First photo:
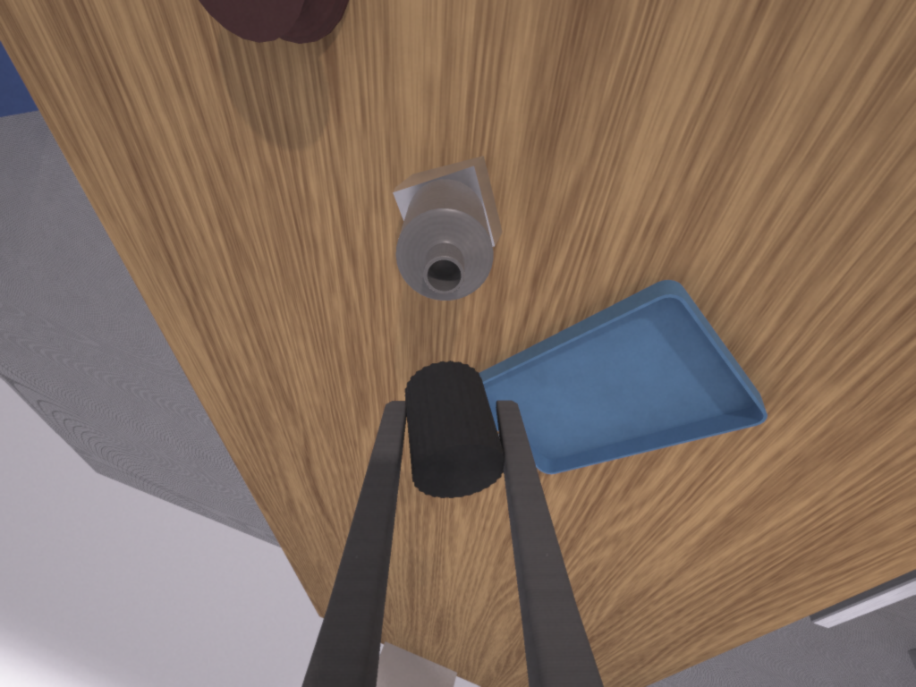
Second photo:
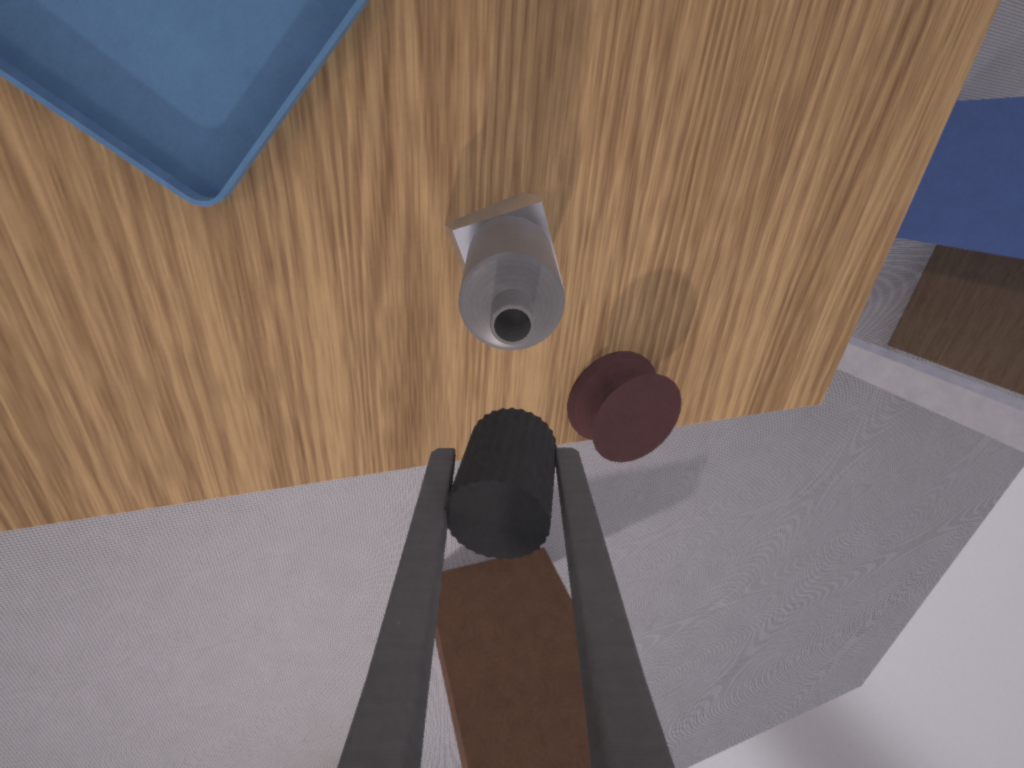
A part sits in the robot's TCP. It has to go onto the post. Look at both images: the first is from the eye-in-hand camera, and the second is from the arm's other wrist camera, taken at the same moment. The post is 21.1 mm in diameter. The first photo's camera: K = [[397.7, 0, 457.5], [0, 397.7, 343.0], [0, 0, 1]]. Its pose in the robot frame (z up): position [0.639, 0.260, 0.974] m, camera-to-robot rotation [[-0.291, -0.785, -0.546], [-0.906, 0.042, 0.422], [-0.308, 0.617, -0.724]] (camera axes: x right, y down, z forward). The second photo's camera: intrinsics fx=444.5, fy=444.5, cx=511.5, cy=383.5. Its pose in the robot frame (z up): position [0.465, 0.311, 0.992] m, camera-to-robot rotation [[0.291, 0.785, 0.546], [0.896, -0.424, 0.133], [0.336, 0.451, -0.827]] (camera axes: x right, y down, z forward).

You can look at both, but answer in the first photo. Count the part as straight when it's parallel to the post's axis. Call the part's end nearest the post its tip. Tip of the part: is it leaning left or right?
Left.
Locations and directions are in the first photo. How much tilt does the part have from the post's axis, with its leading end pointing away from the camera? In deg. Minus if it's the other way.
-5
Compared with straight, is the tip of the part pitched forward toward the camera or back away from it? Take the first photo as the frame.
The tip is pitched forward toward the camera.
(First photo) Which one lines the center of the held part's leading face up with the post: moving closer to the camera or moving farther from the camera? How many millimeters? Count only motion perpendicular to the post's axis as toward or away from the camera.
2.6 mm closer
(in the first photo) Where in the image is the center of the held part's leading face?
x=444, y=389
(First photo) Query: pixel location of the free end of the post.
x=444, y=275
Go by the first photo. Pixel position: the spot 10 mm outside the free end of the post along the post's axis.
x=443, y=284
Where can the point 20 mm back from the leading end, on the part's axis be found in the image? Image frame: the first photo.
x=453, y=438
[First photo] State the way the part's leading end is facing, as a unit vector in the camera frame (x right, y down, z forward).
[-0.16, -0.64, 0.75]
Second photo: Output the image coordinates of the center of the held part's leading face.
x=513, y=444
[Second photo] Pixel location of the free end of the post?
x=512, y=325
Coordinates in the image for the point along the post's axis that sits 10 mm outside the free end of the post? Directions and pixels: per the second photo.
x=512, y=335
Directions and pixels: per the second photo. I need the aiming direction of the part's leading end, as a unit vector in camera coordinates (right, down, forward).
[0.13, -0.48, 0.87]
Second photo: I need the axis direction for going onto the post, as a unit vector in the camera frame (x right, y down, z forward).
[-0.02, -0.57, 0.82]
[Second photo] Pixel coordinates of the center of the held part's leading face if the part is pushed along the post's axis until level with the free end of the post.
x=510, y=320
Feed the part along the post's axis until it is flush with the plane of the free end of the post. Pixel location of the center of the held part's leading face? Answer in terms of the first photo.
x=446, y=280
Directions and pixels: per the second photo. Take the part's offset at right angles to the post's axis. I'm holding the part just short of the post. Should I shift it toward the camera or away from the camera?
I should shift it away from the camera.
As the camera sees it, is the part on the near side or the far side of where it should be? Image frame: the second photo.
the near side
